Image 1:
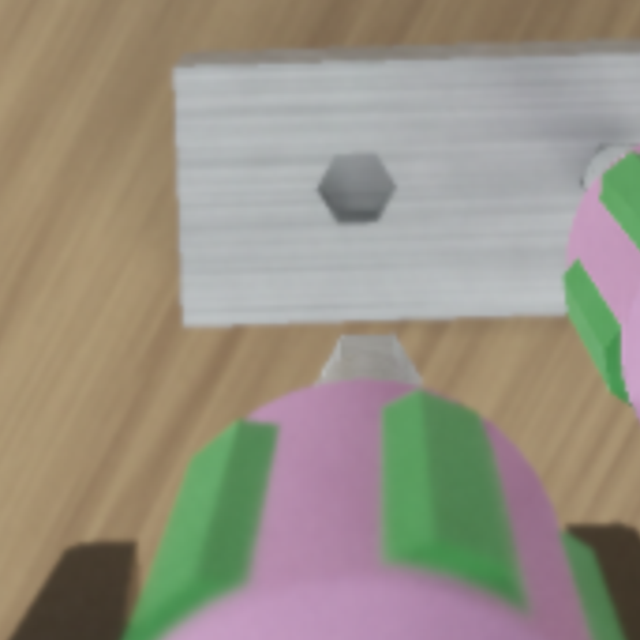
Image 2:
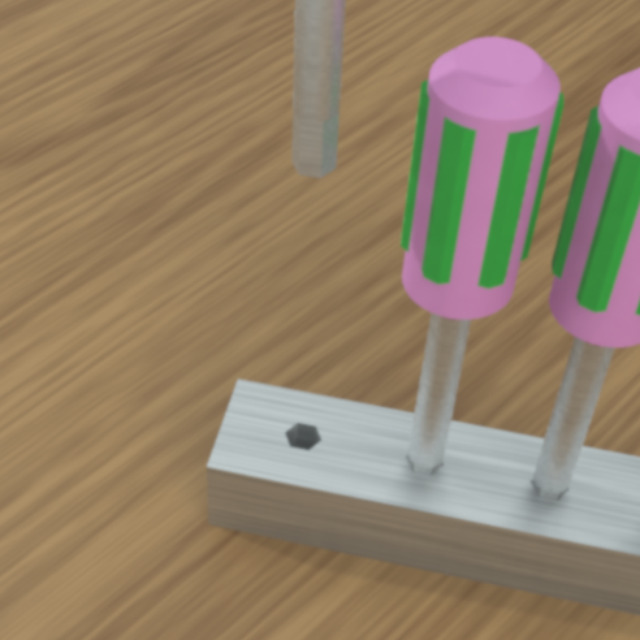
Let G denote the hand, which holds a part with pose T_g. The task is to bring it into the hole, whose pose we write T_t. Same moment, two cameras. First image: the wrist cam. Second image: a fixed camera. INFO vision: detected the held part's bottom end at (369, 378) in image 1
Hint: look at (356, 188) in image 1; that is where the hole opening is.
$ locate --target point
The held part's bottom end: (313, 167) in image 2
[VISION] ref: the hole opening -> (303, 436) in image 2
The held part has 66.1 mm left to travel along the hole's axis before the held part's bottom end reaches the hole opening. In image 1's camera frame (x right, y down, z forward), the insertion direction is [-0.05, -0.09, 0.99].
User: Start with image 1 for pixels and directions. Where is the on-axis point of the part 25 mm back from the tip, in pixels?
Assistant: (367, 454)

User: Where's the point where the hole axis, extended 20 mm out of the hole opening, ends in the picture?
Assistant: (360, 219)

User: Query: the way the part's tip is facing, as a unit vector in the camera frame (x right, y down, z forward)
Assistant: [-0.03, -0.06, 1.00]

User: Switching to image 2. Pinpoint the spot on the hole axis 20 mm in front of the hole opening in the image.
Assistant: (307, 363)

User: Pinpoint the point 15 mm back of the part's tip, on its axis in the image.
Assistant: (317, 76)

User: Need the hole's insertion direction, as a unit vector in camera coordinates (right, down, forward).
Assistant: [-0.02, 0.63, 0.77]

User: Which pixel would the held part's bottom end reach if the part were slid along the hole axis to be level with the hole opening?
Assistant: (297, 451)

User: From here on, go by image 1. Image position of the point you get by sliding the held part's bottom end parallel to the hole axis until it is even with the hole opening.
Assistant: (355, 233)

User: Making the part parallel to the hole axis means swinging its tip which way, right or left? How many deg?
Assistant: 1 deg left

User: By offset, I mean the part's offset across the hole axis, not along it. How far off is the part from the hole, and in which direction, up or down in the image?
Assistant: 4 mm down

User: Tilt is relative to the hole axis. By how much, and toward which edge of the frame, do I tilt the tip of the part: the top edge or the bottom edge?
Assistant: 2° toward the top edge

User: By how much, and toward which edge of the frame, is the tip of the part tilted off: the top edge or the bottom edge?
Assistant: 2° toward the bottom edge
